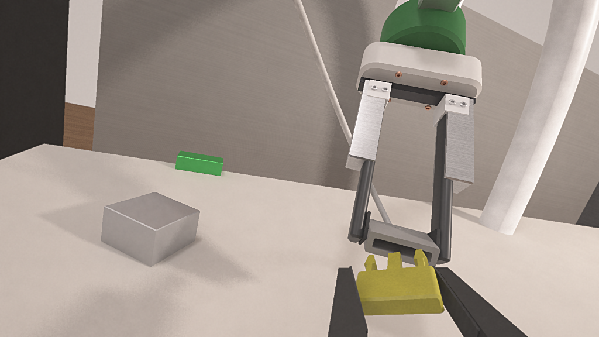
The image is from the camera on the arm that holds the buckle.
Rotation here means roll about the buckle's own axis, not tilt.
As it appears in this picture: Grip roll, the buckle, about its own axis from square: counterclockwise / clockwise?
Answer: Counterclockwise

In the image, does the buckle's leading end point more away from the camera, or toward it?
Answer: Away

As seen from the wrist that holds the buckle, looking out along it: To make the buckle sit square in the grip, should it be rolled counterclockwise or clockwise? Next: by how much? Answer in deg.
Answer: 16° clockwise

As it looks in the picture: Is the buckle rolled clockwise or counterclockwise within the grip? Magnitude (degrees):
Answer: 16° counterclockwise
